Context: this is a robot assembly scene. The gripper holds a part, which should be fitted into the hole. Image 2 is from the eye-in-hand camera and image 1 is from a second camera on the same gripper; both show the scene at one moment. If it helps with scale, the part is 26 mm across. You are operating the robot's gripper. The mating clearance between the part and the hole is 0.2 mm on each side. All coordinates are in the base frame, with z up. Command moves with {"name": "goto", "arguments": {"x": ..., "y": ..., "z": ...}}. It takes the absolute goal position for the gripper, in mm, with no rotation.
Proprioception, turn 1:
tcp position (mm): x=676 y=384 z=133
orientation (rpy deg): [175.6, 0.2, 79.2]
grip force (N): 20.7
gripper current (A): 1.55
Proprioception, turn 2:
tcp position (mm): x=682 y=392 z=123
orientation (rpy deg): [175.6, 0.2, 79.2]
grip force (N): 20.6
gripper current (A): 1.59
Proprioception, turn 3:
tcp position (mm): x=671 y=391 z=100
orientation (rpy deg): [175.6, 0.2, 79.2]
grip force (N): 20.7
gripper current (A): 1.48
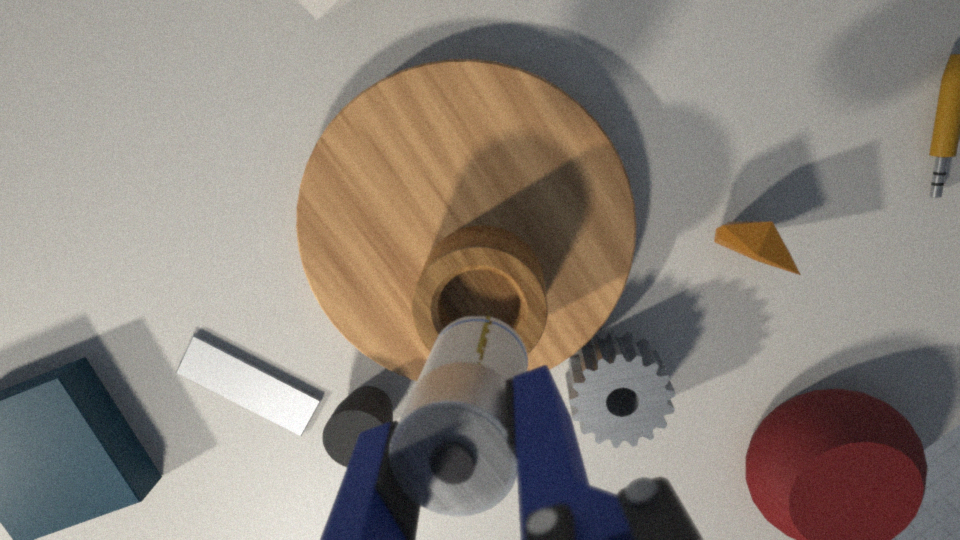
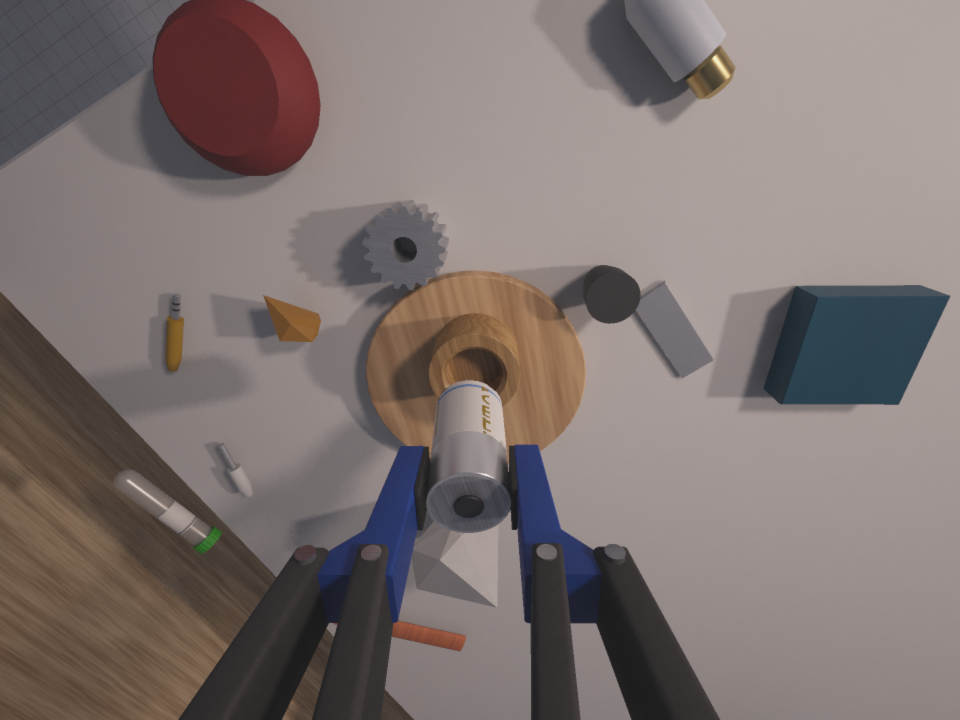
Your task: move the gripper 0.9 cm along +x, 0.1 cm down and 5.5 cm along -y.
{"name": "goto", "arguments": {"x": 680, "y": 336, "z": 99}}
